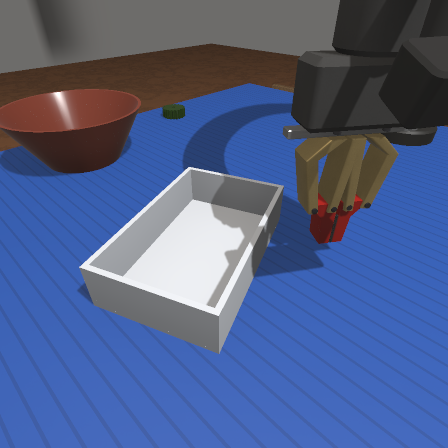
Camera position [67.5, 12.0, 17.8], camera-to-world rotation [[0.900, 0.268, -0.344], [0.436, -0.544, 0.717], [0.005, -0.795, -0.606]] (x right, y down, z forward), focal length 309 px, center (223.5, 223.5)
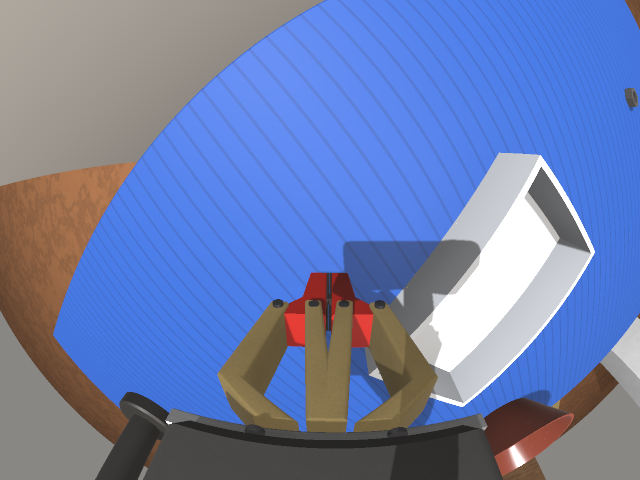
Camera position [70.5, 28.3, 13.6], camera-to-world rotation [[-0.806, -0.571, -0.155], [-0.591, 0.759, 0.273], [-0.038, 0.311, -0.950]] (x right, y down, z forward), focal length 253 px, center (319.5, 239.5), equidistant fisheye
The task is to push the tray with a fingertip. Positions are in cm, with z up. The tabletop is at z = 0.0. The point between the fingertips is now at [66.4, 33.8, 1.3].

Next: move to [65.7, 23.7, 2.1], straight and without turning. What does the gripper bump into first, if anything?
Nothing
